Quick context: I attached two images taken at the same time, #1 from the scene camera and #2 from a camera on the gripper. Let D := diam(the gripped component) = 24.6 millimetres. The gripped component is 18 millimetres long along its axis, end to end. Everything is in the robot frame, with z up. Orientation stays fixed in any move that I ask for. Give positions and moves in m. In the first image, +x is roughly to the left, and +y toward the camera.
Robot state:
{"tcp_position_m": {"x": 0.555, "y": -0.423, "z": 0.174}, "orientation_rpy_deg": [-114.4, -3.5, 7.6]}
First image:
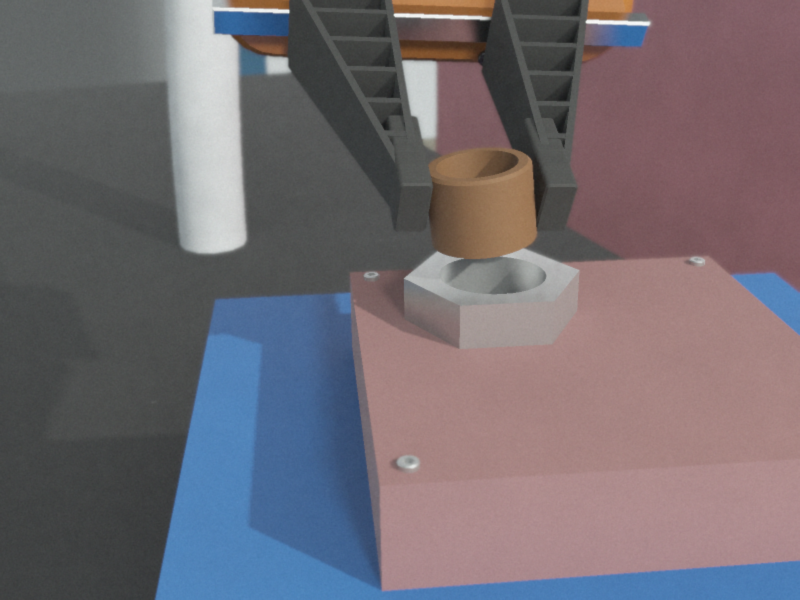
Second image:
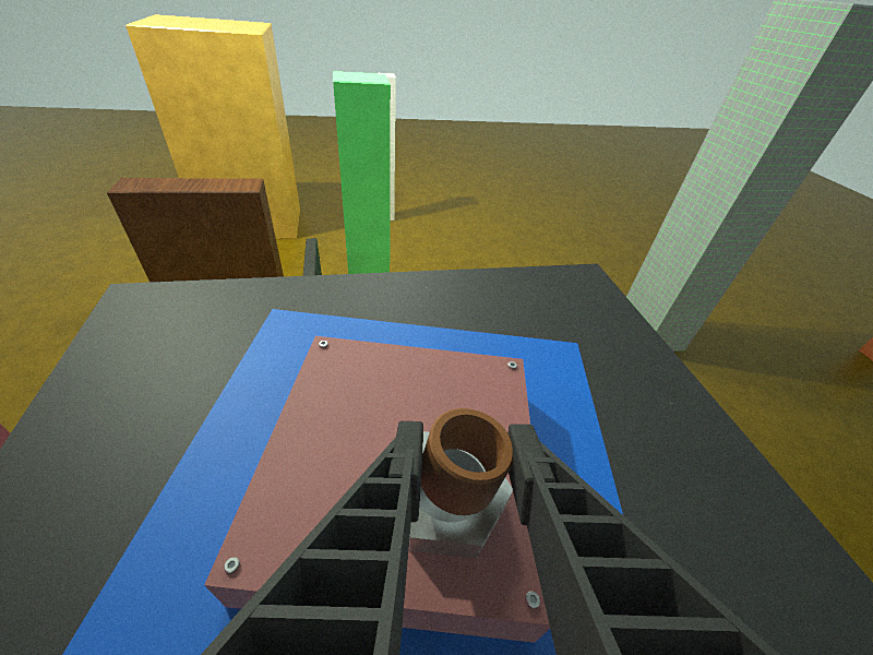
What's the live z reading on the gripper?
0.174 m
